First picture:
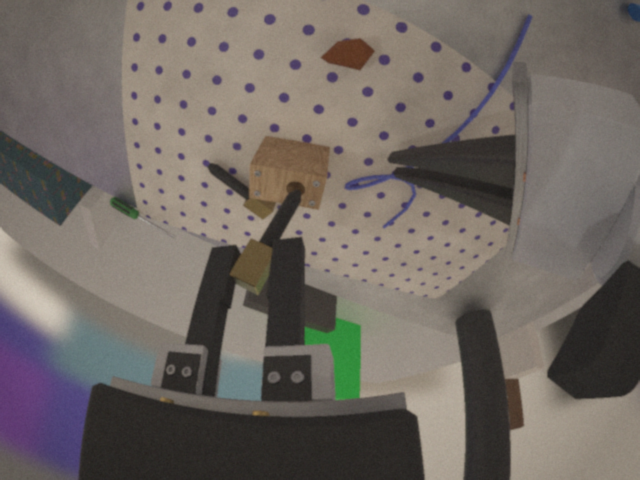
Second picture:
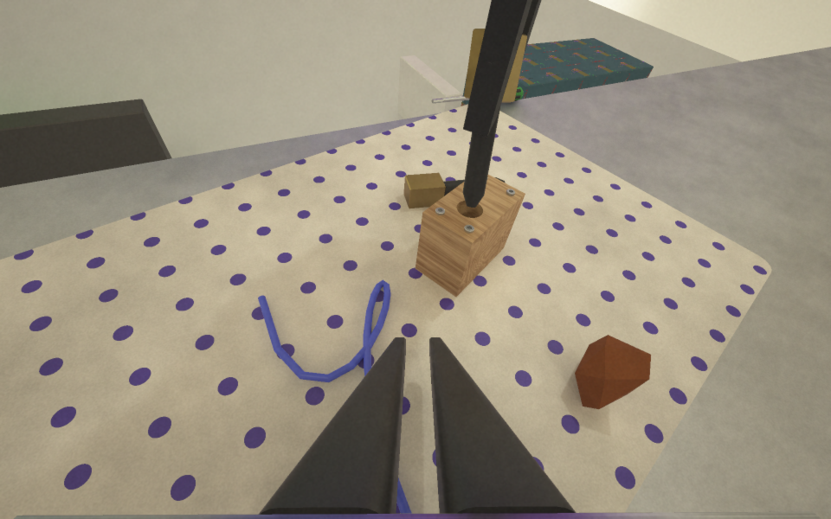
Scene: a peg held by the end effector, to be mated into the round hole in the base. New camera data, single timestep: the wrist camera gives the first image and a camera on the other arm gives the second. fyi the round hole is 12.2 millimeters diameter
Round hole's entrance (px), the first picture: [295, 189]
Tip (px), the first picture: [298, 191]
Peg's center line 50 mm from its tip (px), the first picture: [258, 260]
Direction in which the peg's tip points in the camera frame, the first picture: [0.37, -0.80, 0.47]
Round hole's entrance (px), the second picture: [469, 208]
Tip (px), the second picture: [471, 205]
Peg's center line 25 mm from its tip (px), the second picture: [481, 147]
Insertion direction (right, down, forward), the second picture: [-0.09, 0.65, 0.75]
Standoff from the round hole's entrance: 3.7 mm
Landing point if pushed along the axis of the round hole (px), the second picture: [469, 212]
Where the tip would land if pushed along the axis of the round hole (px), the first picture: [298, 188]
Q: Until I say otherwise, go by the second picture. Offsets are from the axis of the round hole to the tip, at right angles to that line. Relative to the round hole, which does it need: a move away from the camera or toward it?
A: away
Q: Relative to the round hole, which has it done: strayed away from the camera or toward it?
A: toward
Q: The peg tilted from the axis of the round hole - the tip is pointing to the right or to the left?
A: Right
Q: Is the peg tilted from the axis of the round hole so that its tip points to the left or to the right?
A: Right
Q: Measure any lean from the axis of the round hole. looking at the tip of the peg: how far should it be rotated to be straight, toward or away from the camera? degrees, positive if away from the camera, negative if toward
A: +19.8°
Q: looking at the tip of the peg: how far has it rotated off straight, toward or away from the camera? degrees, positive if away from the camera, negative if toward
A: -19.8°
